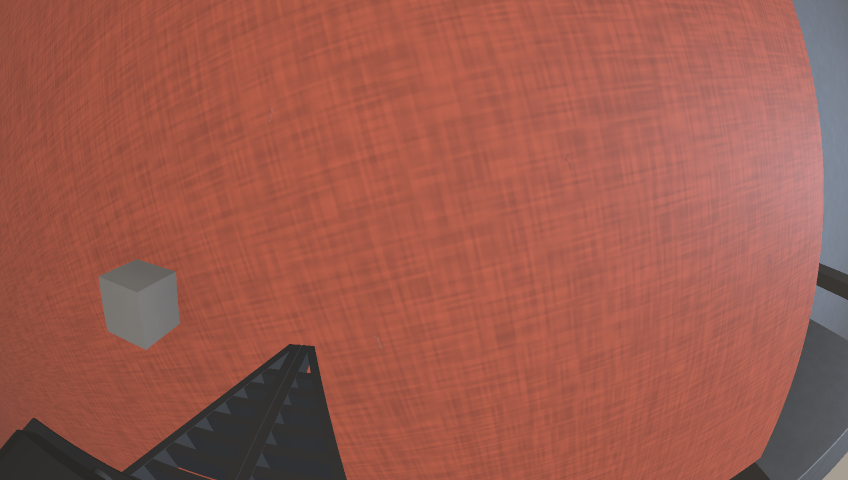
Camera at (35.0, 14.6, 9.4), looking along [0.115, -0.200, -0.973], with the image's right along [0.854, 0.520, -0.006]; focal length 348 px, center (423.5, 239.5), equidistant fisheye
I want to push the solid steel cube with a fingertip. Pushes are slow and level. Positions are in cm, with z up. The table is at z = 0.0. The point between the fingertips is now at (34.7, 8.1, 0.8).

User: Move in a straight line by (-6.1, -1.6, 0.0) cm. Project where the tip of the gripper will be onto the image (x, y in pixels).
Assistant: (145, 284)

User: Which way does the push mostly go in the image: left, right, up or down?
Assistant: left

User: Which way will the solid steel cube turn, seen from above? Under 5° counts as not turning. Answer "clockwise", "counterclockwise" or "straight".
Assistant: counterclockwise
